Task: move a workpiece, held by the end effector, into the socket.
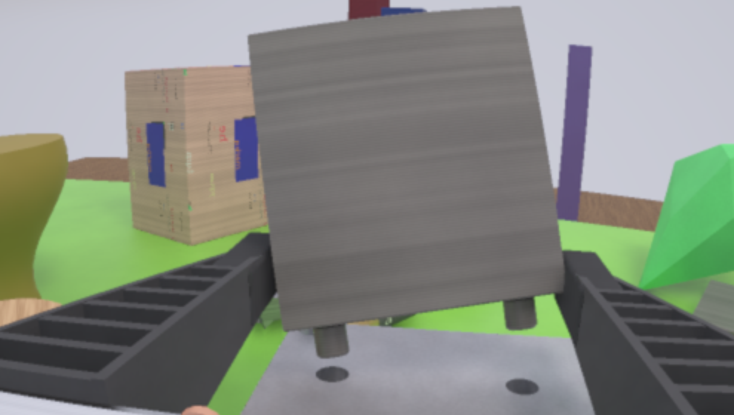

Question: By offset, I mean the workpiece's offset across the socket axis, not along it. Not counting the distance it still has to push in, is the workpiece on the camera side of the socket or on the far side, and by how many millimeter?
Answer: On the far side, 2.9 mm.
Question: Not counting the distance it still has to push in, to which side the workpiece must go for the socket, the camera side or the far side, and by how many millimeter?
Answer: To the camera side, 2.9 mm.
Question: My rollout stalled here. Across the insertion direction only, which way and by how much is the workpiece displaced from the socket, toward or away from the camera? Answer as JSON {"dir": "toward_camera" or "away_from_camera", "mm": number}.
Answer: {"dir": "away_from_camera", "mm": 2.9}
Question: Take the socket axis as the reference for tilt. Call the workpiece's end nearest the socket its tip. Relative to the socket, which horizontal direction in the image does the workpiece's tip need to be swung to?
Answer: Left
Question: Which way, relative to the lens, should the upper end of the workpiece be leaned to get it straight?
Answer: Toward the lens
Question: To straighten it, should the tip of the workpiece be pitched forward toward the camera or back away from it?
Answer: The tip should be pitched back away from the camera.
